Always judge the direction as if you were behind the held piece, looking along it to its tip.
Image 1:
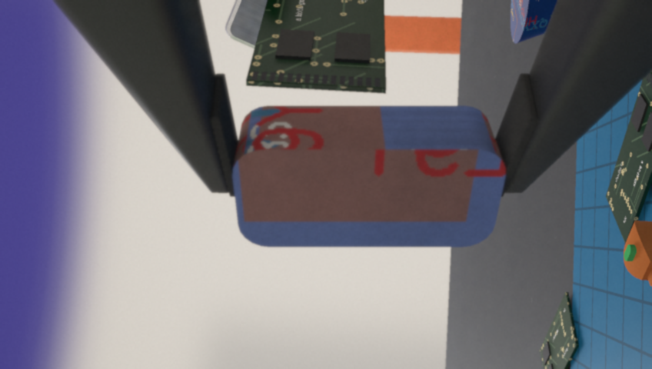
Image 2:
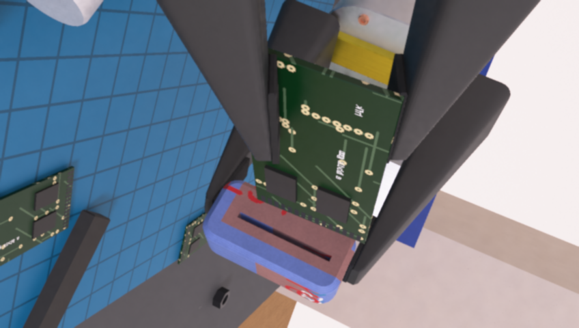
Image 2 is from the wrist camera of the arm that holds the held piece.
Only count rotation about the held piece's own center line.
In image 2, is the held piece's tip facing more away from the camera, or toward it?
away

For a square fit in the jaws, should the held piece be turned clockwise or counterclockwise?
counterclockwise

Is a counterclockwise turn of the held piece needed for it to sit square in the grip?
yes
